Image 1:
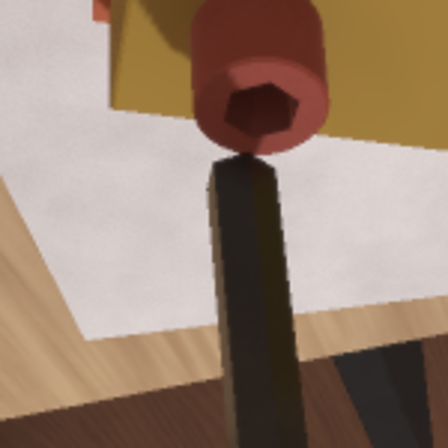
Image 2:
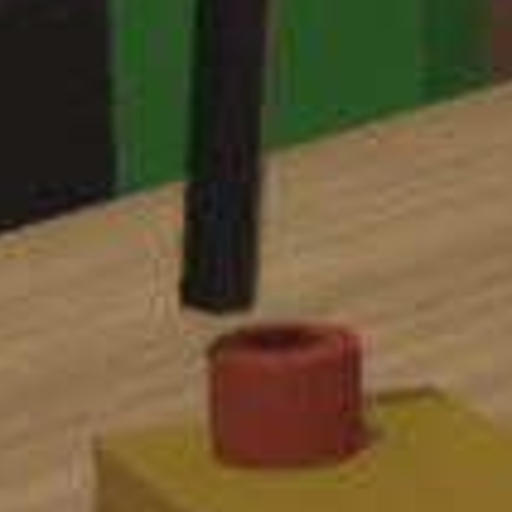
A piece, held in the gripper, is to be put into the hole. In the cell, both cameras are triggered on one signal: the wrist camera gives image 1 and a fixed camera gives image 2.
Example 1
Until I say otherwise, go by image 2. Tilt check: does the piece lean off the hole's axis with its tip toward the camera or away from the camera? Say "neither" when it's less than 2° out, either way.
neither
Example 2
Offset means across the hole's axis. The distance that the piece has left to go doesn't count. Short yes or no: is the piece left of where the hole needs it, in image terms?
Yes
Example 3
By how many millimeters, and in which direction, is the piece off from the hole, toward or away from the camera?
1 mm toward the camera
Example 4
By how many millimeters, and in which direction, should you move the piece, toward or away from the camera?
1 mm away from the camera
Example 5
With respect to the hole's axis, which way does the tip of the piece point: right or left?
Left
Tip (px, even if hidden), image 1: [240, 175]
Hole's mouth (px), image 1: [261, 111]
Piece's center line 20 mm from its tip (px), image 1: [254, 317]
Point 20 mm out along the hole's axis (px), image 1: [271, 263]
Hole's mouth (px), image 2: [283, 340]
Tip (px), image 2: [218, 307]
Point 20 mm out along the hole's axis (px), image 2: [275, 139]
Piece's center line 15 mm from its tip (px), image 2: [226, 155]
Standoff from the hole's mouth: 4 mm
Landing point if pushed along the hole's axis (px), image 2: [219, 346]
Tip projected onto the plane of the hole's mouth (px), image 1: [239, 147]
